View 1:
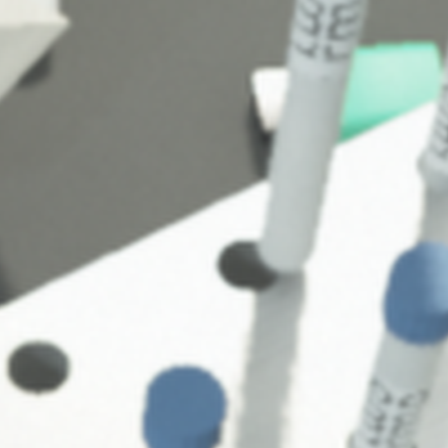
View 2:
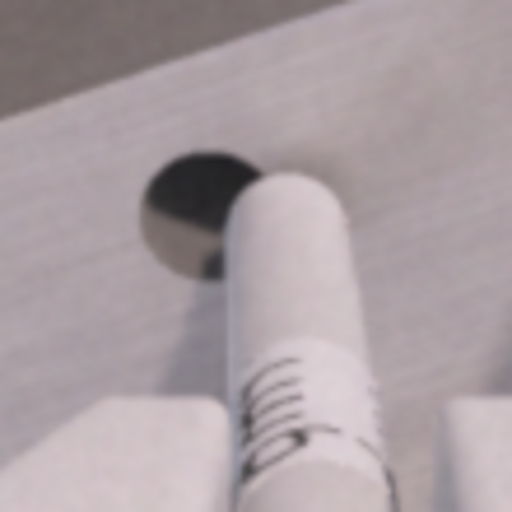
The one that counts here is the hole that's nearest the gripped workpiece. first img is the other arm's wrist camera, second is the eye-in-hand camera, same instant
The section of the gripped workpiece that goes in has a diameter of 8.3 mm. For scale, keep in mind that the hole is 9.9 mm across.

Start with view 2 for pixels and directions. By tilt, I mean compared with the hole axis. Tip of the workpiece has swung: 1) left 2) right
1
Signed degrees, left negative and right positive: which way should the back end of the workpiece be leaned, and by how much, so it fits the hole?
-2°
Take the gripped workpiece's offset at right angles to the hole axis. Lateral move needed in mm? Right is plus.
-5.4 mm
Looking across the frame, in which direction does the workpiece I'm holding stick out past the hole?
To the right.
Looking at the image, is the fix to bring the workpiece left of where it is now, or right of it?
The fix is to bring it left.
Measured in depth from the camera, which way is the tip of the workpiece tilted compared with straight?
Away from the camera
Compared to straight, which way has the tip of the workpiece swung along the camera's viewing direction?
Away from the camera
